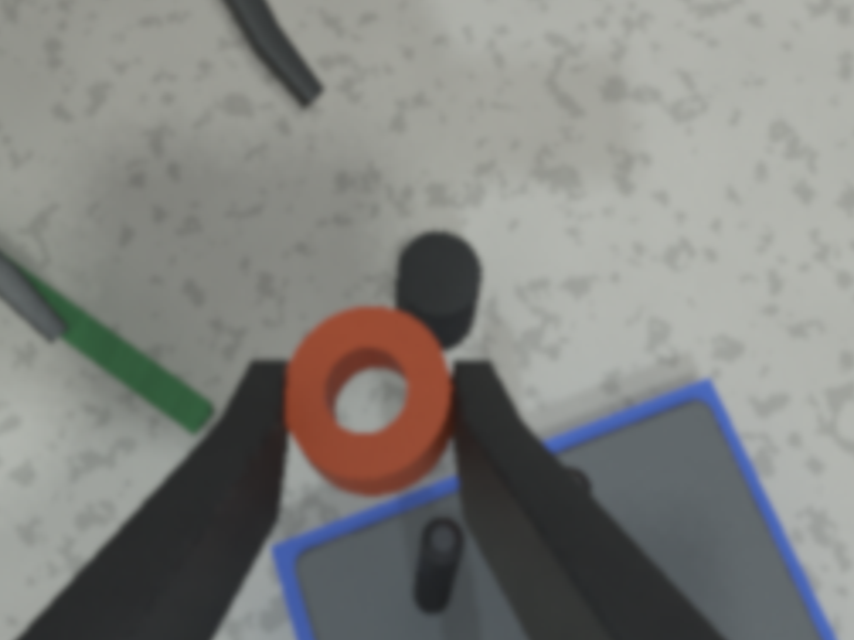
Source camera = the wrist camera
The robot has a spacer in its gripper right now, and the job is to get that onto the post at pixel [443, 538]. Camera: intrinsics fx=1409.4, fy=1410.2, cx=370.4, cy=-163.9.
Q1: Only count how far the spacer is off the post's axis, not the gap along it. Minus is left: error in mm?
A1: -10.5 mm
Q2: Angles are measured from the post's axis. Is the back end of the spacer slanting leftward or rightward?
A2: It slants leftward.
